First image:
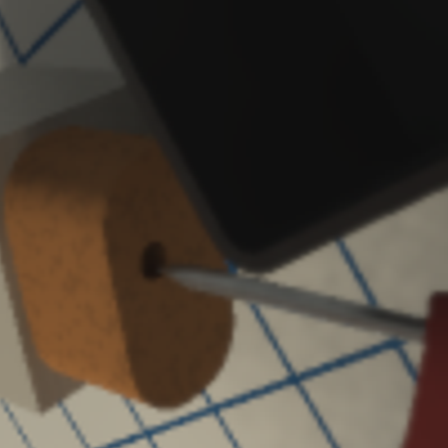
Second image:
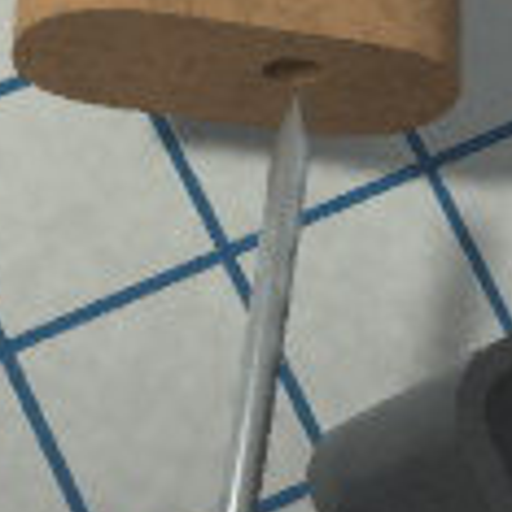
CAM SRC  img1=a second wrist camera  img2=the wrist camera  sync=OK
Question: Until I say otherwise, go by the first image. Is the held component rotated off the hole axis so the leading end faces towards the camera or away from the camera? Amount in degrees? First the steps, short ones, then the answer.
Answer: Leading end at (160,268)
30 mm back along its center line: (344,312)
If it were straight, that would be at (329,310)
The difference has a component of 16.5 px away from the camera
At about 4.31 px/mm, that's 16.5 / 4.31 = 3.8 mm
Its tail end leans asin(3.8 / 30) = 7° that way, so its leading end points towards the camera
Final answer: 7° towards
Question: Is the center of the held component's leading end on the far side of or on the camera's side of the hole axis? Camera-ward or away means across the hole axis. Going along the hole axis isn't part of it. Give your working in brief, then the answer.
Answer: The first image: leading end at (160,268), hole at (154,260)
The second image: leading end at (298,94), hole at (293,71)
Let g be the gap along the axis, d the offset away from the first image's camera, and s the offset downward in the first image
s ≈ 0.8 mm
In the first image it looks 1.1 mm out along the axis: 0.72 g + 0.69 d = 1.1
In the second image it looks 0.5 mm across the axis (right is positive): -0.74 d - 0.67 s = 0.5
Solving: g = 2.9 mm, d = -1.4 mm
Final answer: camera's side
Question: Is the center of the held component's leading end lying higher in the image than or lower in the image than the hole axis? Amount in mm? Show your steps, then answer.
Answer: Leading end at (160,268), hole at (154,260)
Gap along the axis ≈ 2.9 mm
Pushed straight in, it lands at (146,264)
Its miss has a component of 5.5 px down in the image
Scale that way ≈ 6.94 px/mm
Offset = 5.5 / 6.94 = 0.8 mm
Final answer: 0.8 mm lower
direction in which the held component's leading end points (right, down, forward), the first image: [-0.92, -0.21, 0.32]
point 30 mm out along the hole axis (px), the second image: (278,396)
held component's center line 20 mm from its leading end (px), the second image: (268,313)
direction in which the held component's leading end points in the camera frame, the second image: [0.17, -0.98, 0.09]
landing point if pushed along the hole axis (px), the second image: (299,65)
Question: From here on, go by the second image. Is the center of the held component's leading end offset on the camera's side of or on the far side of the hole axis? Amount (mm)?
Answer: 1.5 mm to the camera's side
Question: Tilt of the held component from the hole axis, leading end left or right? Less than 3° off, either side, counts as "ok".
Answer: right
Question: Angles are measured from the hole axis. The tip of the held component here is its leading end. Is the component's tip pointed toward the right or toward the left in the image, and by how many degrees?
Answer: Toward the right, 5°
